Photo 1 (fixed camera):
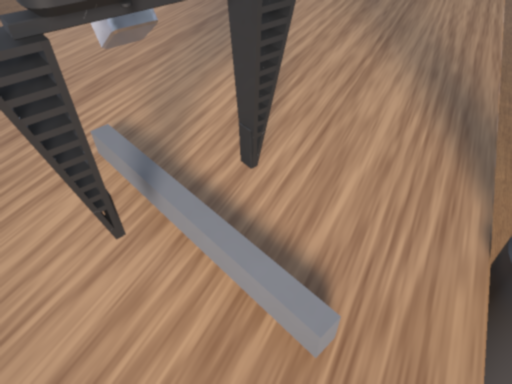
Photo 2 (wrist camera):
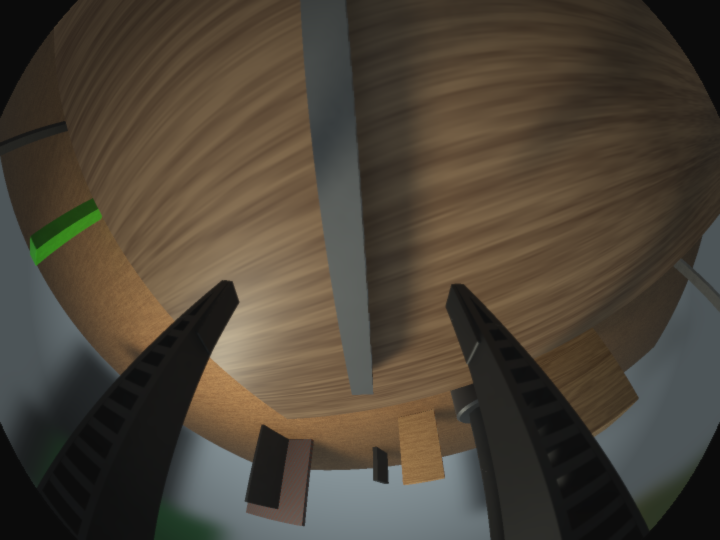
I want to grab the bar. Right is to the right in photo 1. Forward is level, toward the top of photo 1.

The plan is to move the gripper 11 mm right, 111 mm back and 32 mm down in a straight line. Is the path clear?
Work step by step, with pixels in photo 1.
Path of the gripper's tip: [189, 194] to [190, 381]
Height above the table: 45 mm to 12 mm
After 68 mm, a finger hits the bar at [260, 255].
Answer: No
